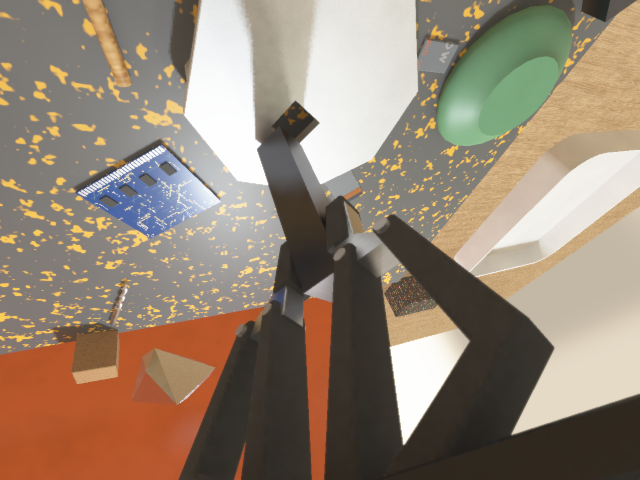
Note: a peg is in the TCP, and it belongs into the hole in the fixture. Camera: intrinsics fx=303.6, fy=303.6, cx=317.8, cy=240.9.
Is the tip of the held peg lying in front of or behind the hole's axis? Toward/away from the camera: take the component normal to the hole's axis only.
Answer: Behind
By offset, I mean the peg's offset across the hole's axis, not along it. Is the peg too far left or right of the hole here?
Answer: left
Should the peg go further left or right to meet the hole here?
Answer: right
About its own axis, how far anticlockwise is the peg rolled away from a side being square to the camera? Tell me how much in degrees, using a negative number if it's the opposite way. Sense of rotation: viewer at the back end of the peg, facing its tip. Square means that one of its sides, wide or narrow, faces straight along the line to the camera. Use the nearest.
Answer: 25.4
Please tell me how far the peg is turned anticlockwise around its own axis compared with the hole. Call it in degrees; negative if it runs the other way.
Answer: -2.8
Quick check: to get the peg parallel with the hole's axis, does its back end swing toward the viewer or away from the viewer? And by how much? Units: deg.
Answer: Away, 1.9°
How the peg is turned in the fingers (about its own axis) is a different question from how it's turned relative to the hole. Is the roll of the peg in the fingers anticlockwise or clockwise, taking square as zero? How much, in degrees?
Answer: Clockwise, 3.6°
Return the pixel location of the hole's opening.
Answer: (295, 126)
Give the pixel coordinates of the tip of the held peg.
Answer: (279, 146)
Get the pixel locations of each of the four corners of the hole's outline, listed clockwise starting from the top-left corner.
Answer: (295, 100), (320, 122), (295, 148), (268, 129)
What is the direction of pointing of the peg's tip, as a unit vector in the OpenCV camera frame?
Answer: [-0.31, -0.75, 0.58]
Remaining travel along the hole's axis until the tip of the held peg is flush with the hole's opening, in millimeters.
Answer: 3.4 mm
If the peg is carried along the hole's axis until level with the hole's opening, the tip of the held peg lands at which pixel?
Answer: (277, 143)
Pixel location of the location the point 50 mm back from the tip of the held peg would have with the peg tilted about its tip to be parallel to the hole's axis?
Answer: (305, 214)
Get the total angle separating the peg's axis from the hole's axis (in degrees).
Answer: 2.0°
